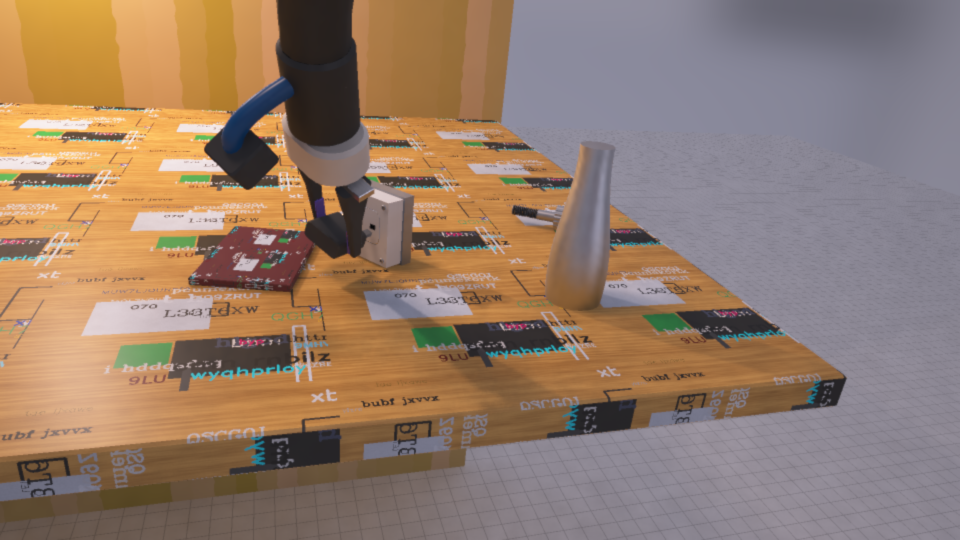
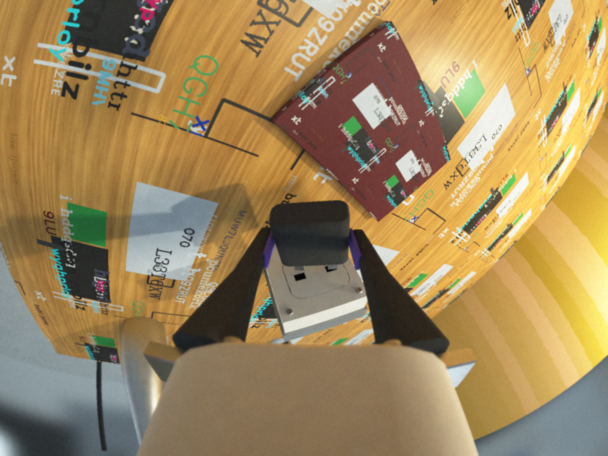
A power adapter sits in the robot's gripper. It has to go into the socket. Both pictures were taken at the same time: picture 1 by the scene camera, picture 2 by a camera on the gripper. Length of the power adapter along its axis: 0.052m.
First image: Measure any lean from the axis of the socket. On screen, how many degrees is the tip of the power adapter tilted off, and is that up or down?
3°, up
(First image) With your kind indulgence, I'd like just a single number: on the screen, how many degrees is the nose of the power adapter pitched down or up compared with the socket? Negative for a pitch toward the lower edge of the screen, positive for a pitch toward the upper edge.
+3°
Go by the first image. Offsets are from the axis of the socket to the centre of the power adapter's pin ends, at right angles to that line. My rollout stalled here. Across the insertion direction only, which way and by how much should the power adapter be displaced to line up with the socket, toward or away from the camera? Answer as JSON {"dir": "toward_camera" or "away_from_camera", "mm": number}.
{"dir": "toward_camera", "mm": 2}
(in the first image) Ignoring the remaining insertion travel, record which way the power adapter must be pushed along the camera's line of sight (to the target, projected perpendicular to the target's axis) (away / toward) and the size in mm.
Toward, 2 mm
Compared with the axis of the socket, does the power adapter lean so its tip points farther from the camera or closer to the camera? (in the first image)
Farther
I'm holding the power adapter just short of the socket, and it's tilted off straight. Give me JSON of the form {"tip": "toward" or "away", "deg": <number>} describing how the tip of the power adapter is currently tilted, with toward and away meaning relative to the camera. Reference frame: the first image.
{"tip": "away", "deg": 6}
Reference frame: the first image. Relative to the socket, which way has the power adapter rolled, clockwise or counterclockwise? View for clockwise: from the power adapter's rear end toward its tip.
Clockwise
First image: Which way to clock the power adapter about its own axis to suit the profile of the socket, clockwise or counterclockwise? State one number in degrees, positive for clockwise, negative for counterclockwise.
-20
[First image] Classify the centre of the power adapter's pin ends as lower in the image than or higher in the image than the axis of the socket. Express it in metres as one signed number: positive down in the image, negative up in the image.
0.001
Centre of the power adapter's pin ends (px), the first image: [361, 225]
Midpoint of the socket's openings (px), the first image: [364, 223]
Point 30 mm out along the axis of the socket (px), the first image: [339, 230]
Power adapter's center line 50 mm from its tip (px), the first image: [322, 239]
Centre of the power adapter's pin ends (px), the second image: [316, 267]
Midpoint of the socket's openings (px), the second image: [315, 272]
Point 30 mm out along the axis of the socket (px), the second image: [317, 243]
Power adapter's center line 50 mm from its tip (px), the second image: [309, 214]
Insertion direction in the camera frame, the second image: [0.00, 0.70, 0.72]
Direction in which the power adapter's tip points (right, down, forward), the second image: [0.11, 0.67, 0.74]
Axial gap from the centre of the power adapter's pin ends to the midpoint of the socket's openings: 0.003 m
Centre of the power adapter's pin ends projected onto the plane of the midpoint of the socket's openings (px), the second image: [316, 270]
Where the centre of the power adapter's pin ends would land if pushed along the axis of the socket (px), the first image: [363, 224]
